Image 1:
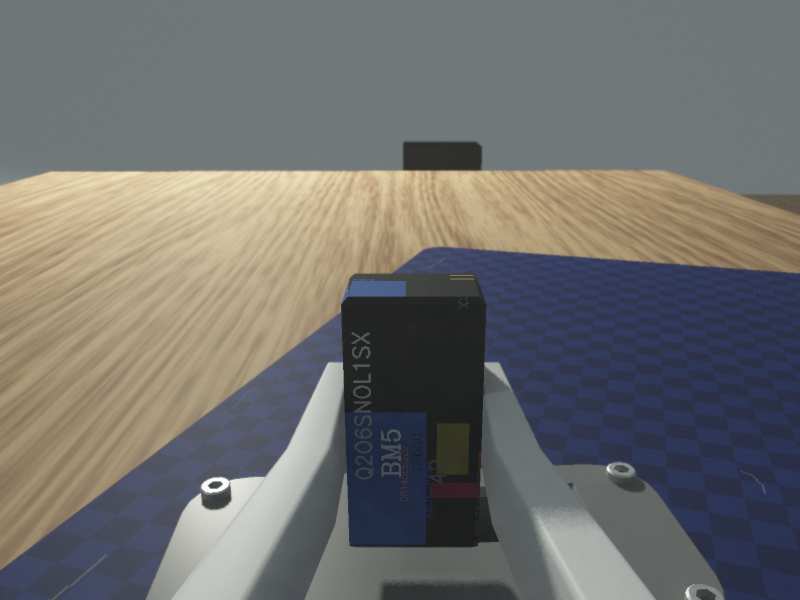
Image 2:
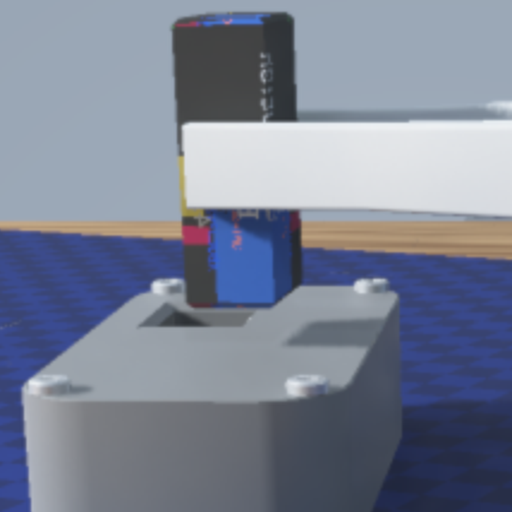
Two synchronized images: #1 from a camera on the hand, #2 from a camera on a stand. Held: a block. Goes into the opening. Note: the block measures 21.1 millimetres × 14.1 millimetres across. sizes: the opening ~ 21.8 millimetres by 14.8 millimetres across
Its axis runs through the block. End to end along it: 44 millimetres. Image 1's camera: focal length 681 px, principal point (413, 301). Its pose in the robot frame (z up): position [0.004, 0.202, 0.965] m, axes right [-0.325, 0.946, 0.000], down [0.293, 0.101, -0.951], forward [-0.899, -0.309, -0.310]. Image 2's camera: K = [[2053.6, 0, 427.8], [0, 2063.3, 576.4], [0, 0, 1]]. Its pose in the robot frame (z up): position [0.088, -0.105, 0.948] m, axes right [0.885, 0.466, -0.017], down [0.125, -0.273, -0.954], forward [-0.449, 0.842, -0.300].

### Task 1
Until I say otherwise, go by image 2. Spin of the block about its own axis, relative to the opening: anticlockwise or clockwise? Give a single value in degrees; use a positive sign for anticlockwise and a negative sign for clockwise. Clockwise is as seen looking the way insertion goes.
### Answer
-4
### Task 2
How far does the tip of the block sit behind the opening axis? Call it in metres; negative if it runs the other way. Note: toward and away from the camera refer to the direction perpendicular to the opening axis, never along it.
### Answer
-0.0244
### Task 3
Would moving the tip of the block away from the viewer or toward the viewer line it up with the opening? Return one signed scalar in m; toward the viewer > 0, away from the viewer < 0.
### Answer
-0.0244
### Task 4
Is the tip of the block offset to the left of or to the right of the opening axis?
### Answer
right
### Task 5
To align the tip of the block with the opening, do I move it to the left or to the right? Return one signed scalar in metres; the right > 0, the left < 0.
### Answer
-0.0073
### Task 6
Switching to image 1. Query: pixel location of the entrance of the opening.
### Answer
(525, 510)
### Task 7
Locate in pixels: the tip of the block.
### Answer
(413, 524)
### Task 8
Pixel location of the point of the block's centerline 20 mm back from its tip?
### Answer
(413, 421)
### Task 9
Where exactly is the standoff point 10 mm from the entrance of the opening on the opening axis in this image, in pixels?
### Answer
(527, 466)
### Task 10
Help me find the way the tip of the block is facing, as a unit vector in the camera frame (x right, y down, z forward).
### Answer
[0.00, 0.95, 0.31]
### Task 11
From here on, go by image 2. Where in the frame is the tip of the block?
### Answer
(246, 298)
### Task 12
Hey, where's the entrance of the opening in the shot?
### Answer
(203, 313)
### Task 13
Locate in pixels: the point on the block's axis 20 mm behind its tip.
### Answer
(240, 171)
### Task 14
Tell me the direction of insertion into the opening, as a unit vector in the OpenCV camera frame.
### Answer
[0.02, 0.95, 0.30]
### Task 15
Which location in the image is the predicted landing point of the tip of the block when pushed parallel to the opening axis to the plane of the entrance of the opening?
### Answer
(248, 339)
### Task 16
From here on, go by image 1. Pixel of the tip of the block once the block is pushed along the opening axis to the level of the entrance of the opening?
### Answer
(413, 555)
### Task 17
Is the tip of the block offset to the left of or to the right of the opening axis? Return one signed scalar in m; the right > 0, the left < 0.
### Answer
-0.0203
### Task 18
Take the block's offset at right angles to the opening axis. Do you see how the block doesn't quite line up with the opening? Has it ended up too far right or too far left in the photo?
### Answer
It's ended up too far left.
